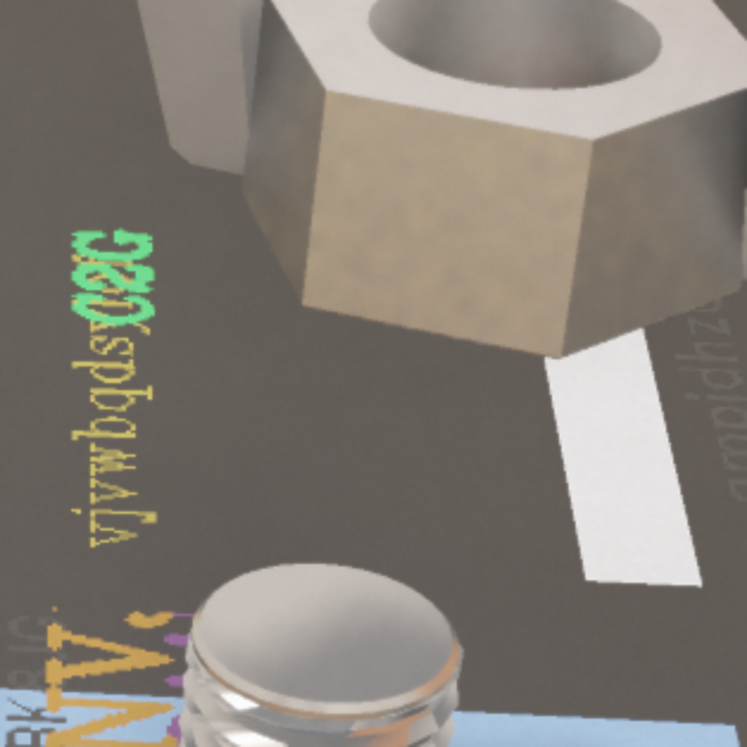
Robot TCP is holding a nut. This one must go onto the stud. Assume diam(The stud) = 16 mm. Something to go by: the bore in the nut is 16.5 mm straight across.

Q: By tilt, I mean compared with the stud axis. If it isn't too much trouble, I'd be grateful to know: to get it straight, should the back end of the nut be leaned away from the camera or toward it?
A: Toward
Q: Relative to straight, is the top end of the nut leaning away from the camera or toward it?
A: It leans 2.5 degrees away from the camera.
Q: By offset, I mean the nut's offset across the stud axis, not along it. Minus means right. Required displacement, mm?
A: 6.5 mm
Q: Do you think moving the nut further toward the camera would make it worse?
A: No
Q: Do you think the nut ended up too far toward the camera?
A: No
